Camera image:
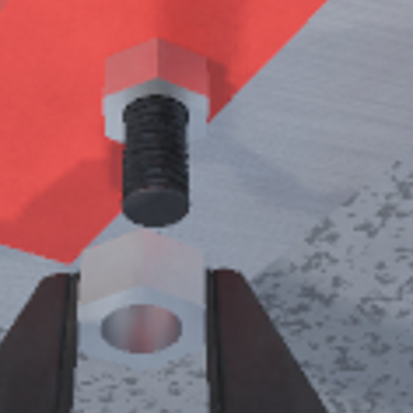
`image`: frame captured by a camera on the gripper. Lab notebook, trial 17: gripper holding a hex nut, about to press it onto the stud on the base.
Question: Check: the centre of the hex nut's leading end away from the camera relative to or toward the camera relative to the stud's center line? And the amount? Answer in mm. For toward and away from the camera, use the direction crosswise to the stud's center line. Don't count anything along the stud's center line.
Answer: 3.9 mm away

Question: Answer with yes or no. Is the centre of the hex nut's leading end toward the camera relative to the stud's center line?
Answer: no

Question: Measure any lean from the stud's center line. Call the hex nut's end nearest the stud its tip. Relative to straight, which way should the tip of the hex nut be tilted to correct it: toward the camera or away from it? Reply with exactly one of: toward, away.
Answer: toward

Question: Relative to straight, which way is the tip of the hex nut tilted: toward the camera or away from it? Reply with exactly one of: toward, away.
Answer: away

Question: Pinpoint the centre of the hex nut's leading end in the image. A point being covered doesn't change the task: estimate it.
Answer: (142, 271)

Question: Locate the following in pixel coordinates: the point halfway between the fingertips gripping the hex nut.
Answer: (142, 277)

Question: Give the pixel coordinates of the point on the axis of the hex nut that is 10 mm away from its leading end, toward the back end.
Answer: (141, 328)

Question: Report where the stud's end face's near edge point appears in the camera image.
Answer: (155, 189)

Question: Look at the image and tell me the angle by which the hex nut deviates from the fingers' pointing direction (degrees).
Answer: 0

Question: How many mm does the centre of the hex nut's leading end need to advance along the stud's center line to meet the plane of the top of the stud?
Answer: 8.9 mm

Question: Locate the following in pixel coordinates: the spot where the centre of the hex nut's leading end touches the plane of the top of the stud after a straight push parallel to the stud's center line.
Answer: (143, 222)

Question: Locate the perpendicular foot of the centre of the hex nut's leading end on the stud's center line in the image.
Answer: (155, 258)
